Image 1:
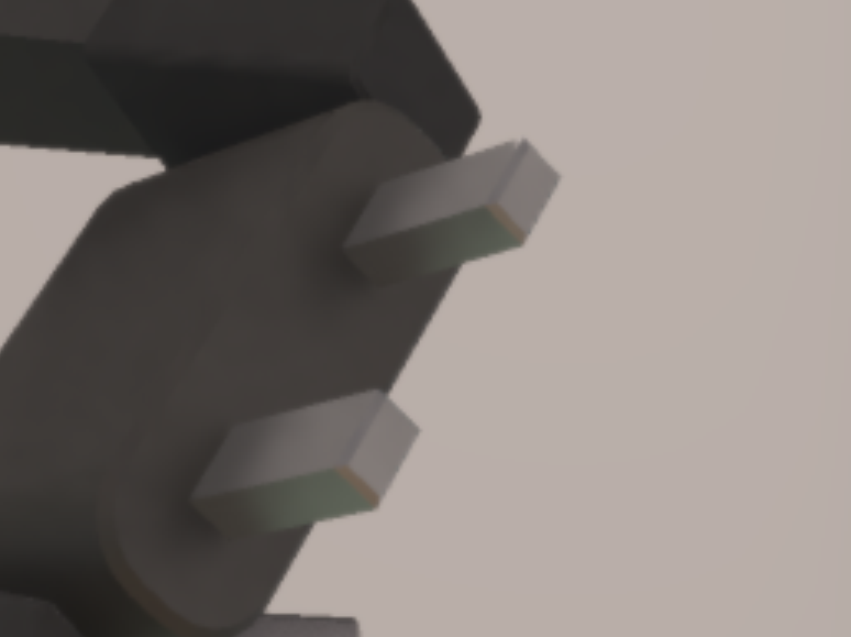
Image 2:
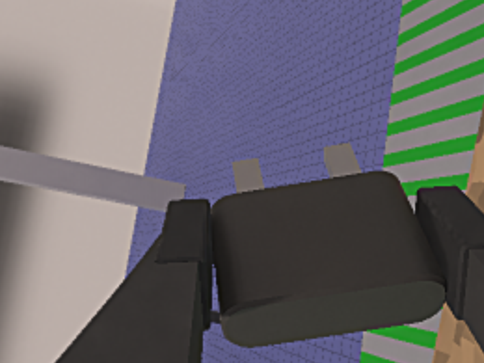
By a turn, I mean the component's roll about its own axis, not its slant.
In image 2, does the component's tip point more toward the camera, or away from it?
Away
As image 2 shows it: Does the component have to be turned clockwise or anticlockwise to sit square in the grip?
Clockwise
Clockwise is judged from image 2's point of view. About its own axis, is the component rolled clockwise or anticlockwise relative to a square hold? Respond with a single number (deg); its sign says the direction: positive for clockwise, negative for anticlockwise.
-4
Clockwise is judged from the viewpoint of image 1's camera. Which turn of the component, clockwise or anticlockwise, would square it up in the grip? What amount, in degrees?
Anticlockwise, 4°
